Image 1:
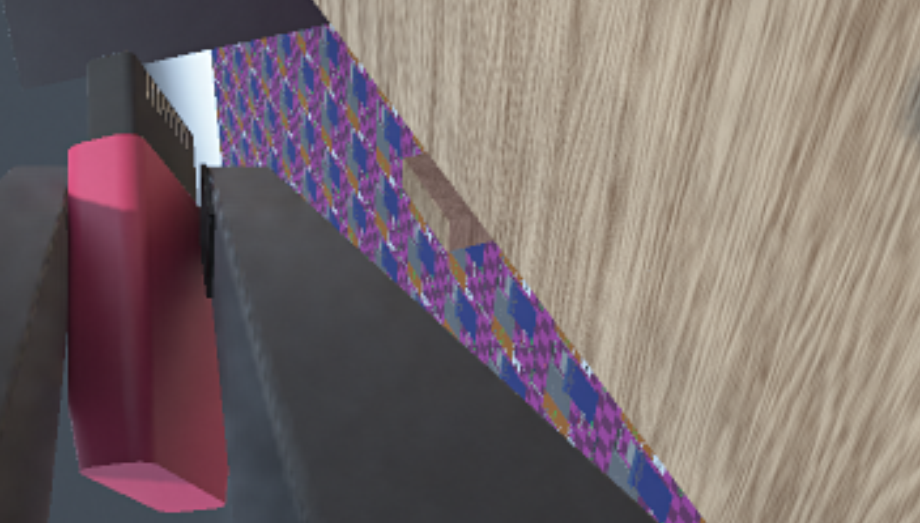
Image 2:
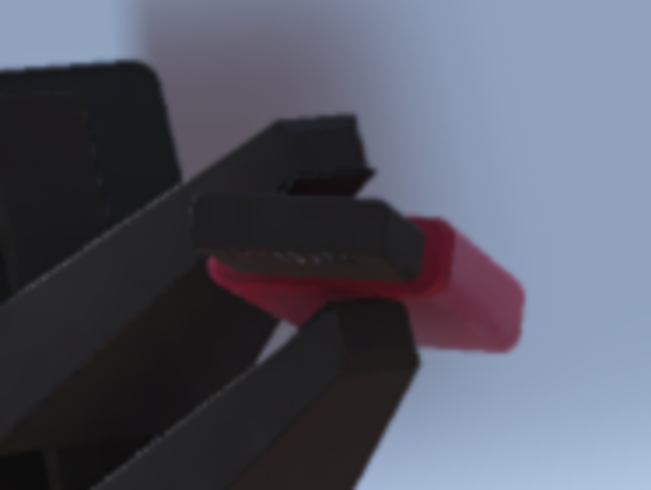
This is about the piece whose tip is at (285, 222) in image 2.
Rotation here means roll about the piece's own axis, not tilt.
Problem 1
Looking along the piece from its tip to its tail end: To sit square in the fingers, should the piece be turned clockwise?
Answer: no
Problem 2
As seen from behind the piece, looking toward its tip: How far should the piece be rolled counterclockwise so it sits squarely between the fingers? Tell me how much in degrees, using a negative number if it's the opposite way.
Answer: -22
